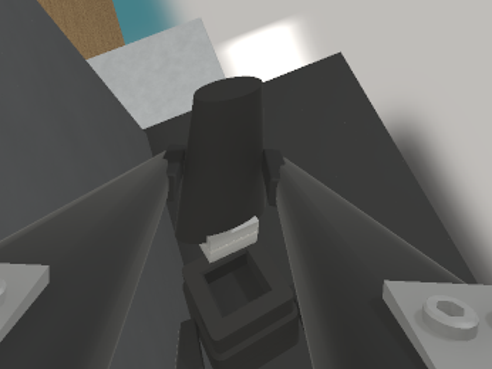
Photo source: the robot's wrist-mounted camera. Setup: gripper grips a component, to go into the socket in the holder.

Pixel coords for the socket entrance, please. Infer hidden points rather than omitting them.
(235, 281)
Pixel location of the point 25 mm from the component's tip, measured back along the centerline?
(223, 183)
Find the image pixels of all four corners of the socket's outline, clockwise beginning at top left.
(203, 273), (245, 251), (269, 289), (223, 315)
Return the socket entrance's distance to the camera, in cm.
20.6 cm
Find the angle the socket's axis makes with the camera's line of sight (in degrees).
33 degrees
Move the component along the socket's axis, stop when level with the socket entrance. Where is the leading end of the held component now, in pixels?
(230, 286)
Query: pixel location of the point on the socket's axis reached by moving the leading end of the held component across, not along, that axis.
(226, 228)
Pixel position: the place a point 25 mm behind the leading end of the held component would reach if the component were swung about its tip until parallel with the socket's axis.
(212, 185)
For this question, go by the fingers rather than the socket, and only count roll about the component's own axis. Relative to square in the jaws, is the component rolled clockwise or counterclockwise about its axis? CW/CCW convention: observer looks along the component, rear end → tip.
counterclockwise
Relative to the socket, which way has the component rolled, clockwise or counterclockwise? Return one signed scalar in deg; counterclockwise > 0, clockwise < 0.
3
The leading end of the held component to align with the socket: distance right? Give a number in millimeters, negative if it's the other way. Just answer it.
2
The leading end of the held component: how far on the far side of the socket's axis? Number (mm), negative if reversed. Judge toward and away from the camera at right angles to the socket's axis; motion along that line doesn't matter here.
-2
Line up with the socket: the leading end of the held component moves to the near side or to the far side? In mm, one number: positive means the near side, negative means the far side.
-2
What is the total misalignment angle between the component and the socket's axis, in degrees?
9 degrees
